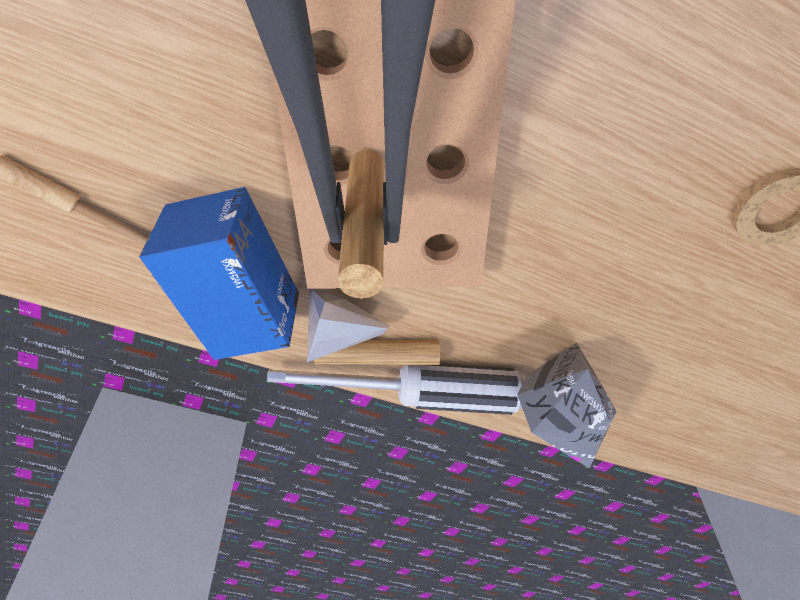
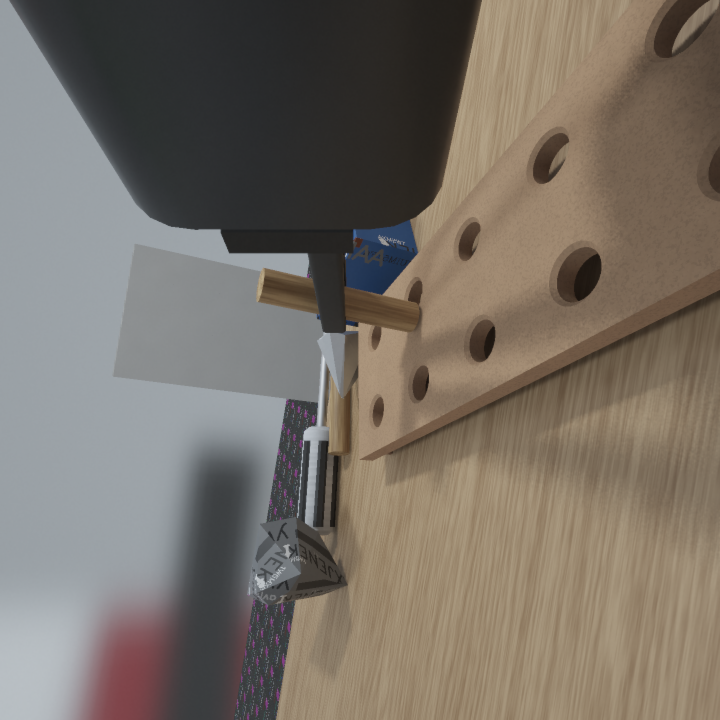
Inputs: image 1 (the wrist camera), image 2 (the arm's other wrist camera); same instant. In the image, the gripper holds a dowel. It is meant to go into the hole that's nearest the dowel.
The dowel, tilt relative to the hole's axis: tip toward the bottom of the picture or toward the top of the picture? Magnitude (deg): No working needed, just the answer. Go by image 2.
0.3° down
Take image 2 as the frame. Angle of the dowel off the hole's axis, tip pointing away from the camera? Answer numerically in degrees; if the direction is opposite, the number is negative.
1.4
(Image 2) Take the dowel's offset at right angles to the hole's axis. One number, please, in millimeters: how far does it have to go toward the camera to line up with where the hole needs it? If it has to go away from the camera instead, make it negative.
-7 mm
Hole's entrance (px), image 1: (336, 165)
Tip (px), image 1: (367, 165)
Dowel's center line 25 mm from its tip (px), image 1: (365, 202)
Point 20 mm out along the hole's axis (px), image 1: (332, 195)
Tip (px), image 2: (411, 317)
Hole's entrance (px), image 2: (412, 296)
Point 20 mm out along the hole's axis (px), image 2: (372, 286)
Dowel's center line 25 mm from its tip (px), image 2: (359, 306)
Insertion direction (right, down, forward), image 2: [0.92, 0.15, 0.35]
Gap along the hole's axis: 2 mm
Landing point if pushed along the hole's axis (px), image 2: (415, 318)
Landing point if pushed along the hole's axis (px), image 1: (367, 163)
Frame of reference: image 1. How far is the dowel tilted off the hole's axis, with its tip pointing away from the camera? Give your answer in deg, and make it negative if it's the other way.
1.4
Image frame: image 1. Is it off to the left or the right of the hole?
right
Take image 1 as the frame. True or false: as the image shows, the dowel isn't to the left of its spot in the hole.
True
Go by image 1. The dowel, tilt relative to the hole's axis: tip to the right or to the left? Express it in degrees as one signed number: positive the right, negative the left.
-0.3
